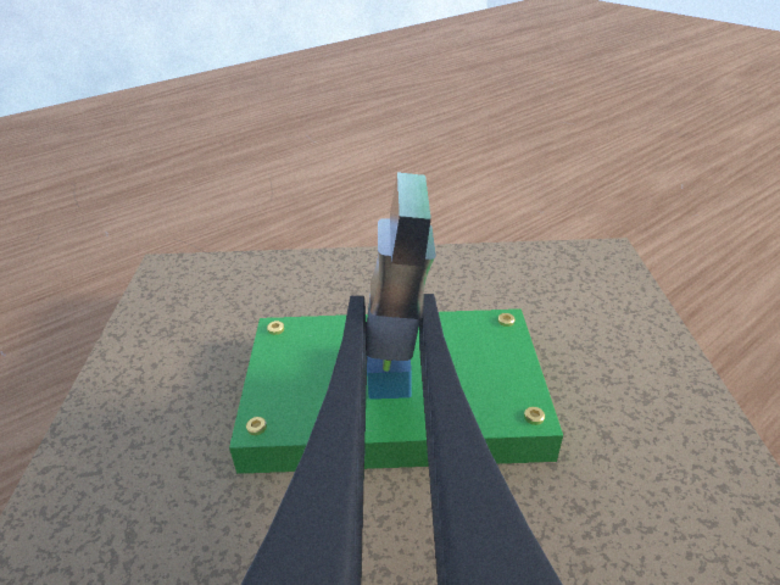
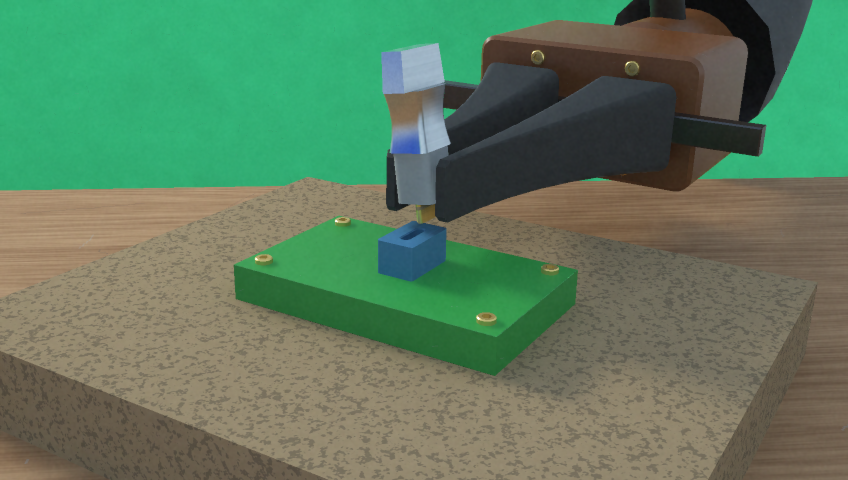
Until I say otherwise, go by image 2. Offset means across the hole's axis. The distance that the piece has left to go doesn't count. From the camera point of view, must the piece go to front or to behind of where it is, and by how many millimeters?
To front, 5.1 mm
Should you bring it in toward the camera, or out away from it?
In toward the camera
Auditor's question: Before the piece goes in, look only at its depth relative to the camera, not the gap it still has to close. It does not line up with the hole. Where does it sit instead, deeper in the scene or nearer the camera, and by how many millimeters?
Deeper in the scene, 5.1 mm
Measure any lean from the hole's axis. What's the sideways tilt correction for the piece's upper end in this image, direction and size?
Right, 7°
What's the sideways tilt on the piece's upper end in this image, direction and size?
Left, 7°
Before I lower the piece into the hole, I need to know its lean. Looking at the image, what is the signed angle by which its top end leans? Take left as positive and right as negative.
7°
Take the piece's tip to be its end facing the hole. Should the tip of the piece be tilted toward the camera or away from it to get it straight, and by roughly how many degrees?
Away from the camera, 5°
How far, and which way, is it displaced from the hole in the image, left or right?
3.8 mm right
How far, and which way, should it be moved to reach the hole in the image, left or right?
3.8 mm left
